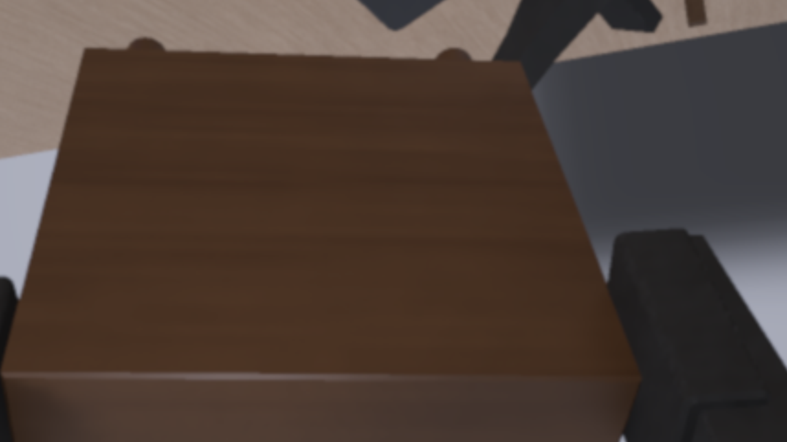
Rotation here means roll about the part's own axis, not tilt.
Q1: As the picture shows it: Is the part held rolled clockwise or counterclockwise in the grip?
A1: Clockwise
